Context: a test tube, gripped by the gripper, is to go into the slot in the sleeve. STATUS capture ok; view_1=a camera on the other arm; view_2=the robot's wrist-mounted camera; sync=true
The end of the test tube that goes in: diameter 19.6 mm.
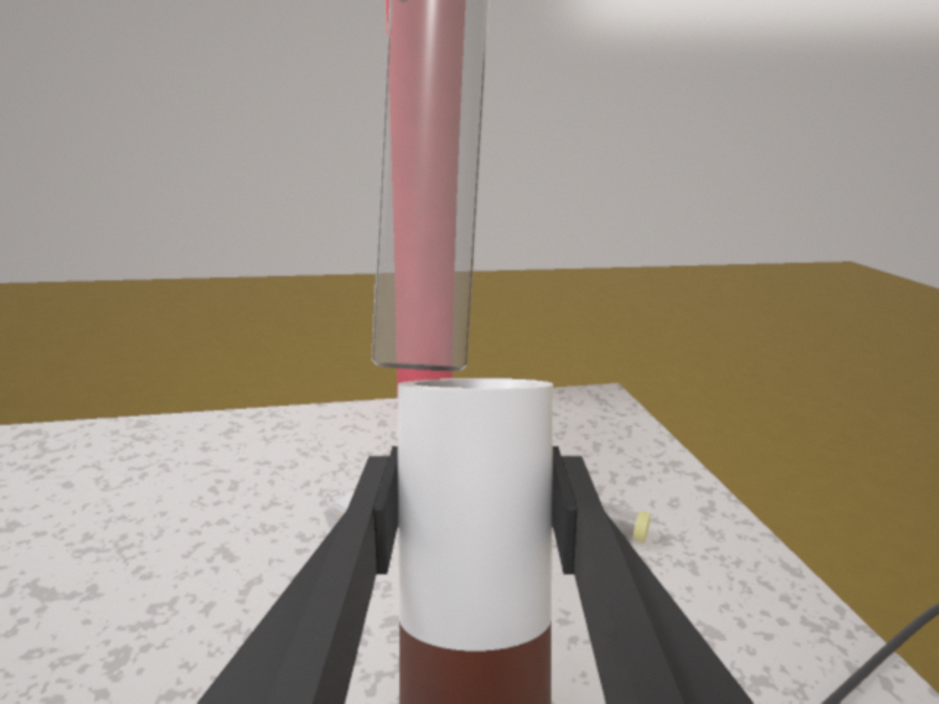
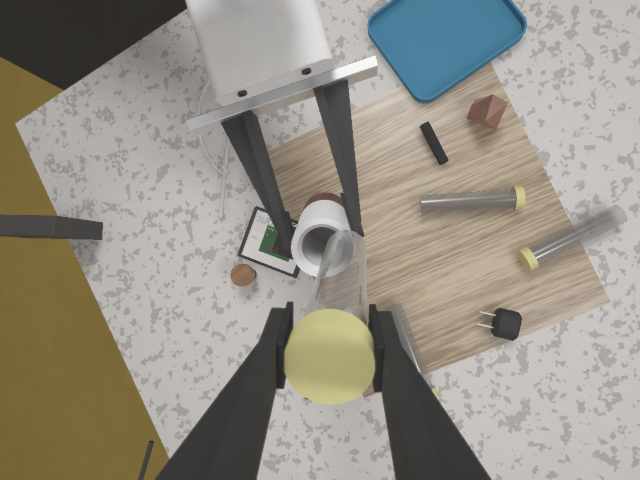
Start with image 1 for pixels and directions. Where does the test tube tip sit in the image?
(419, 366)
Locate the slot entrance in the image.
(475, 383)
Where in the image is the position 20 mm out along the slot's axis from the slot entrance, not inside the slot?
(475, 283)
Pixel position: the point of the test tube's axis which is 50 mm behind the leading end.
(433, 117)
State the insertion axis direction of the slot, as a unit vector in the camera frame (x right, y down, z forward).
[0.00, 1.00, 0.03]
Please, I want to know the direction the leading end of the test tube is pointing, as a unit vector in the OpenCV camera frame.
[-0.06, 1.00, 0.06]
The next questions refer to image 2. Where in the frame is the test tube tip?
(346, 249)
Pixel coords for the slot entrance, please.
(322, 248)
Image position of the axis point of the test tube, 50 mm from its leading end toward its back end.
(340, 287)
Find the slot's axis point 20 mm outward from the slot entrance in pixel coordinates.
(320, 261)
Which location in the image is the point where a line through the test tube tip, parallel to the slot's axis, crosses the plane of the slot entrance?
(346, 247)
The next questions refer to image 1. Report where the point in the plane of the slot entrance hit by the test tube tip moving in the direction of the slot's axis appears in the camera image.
(419, 382)
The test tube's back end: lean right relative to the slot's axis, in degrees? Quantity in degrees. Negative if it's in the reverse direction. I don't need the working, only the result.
3.4
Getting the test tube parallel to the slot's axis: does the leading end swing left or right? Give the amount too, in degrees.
Right, 3.4°
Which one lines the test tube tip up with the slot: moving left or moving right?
Right
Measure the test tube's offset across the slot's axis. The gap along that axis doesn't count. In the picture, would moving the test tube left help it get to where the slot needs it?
No
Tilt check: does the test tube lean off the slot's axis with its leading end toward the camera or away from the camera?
Away
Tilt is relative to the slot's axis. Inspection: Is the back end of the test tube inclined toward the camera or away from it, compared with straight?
The back end is inclined 1.7° toward the camera.
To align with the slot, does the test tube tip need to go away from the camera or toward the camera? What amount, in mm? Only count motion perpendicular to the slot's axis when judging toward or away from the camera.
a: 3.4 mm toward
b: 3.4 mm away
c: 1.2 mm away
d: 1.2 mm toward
a
